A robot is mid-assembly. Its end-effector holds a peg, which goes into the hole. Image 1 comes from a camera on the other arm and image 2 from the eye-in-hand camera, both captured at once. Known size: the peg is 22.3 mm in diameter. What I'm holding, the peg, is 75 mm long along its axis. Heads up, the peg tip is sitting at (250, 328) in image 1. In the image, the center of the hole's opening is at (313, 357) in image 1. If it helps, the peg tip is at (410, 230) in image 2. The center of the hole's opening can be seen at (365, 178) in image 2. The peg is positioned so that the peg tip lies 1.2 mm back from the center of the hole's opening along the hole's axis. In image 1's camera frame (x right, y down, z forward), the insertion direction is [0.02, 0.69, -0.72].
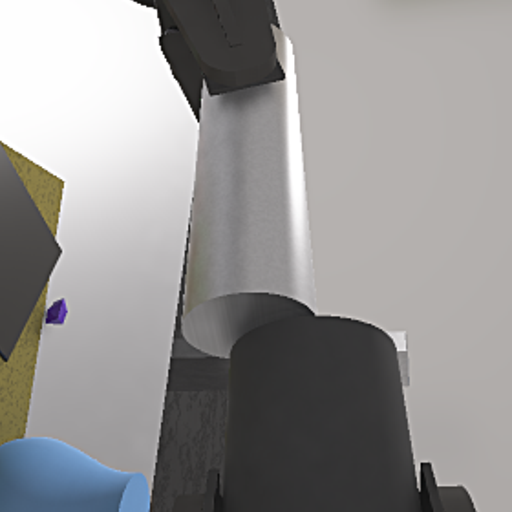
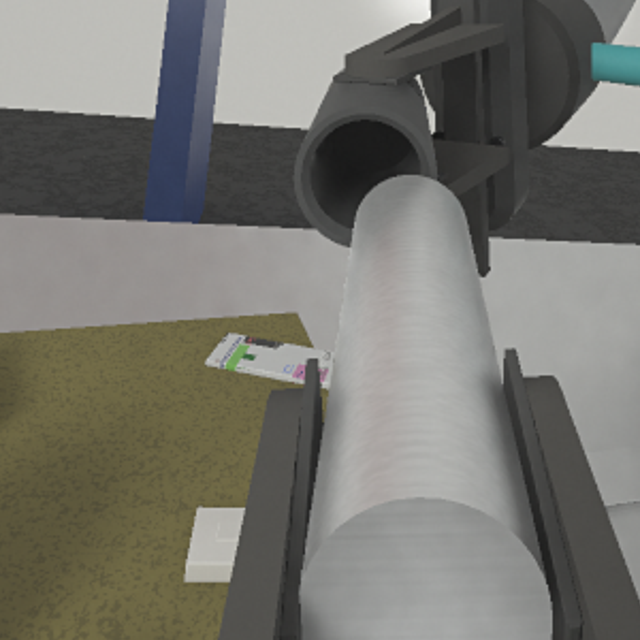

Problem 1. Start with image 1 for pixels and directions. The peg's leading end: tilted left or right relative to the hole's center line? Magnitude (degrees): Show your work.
Leading end at (250, 328)
50 mm back along its center line: (249, 121)
If it were straight, that would be at (257, 120)
The difference has a component of 7.4 px left
At about 4.44 px/mm, that's 7.4 / 4.44 = 1.7 mm
Its back end leans asin(1.7 / 50) = 2° that way, so its leading end points right
Final answer: right, 2 degrees

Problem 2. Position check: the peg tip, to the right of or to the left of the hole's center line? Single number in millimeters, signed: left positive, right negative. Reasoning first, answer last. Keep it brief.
Leading end at (250, 328), hole at (313, 357)
Gap along the axis ≈ 1.2 mm
Pushed straight in, it lands at (250, 335)
Its miss has a component of 62.7 px left
Scale that way ≈ 5.98 px/mm
Offset = 62.7 / 5.98 = 10.5 mm
Final answer: 10.5

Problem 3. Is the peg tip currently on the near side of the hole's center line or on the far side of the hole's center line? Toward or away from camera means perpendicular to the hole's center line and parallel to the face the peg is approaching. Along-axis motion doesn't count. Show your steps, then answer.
Image 1: leading end at (250, 328), hole at (313, 357)
Image 2: leading end at (410, 230), hole at (365, 178)
Let g be the gap along the axis, d the offset away from image 1's camera, and s the offset to the right in image 1
s ≈ -10.5 mm
In image 1 it looks 4.7 mm out along the axis: 0.91 g - 0.42 d - 0.02 s = 4.7
In image 2 it looks 10.1 mm across the axis (right is positive): -0.98 d - 0.2 s = 10.1
Solving: g = 1.2 mm, d = -8.2 mm
Final answer: near side

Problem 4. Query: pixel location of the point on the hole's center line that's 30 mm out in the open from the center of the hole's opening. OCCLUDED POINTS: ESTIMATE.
(306, 217)

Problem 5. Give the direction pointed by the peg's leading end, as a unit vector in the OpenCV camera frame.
[0.06, 0.69, -0.73]

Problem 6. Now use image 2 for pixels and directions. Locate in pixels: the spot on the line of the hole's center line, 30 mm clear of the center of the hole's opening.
(356, 245)

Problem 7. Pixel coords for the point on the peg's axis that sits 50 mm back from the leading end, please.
(416, 414)

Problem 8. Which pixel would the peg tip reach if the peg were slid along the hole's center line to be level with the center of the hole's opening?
(410, 227)

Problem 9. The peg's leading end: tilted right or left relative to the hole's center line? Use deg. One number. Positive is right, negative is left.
0

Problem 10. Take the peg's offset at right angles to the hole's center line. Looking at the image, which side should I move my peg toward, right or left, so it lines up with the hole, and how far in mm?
Left, 9.2 mm

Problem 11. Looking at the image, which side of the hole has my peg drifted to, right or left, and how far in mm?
Right, 9.2 mm
